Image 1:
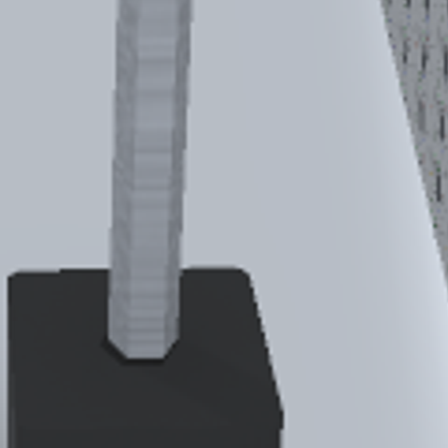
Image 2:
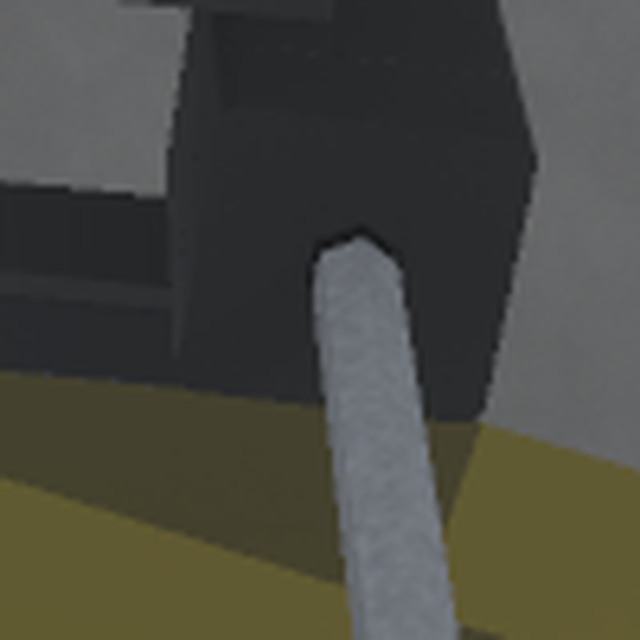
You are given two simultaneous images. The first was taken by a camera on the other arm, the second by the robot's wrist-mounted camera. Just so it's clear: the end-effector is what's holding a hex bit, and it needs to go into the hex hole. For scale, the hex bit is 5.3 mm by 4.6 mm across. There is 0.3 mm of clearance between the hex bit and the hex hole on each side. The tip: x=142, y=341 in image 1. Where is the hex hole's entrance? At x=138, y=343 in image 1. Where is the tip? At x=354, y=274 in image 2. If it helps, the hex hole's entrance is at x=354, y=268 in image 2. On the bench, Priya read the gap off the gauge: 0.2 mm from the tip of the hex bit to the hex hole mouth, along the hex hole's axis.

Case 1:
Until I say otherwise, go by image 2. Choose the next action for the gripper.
It's lined up and straight, so guide it straight in.
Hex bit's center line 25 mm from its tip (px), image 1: x=152, y=56
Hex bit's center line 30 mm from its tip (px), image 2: x=401, y=605
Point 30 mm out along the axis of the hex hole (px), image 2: x=401, y=598
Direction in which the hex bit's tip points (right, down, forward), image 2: [0.00, -0.35, 0.94]
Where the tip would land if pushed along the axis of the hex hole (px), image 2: x=354, y=272
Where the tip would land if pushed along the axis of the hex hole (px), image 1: x=142, y=343
